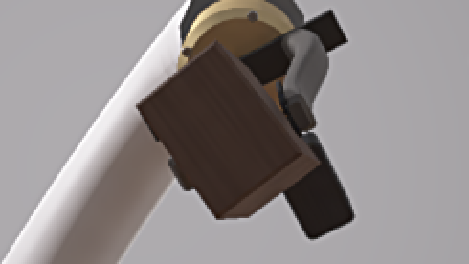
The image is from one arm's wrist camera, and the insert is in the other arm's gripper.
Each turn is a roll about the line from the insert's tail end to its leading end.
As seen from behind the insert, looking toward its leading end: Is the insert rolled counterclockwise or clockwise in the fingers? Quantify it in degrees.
Clockwise, 11°
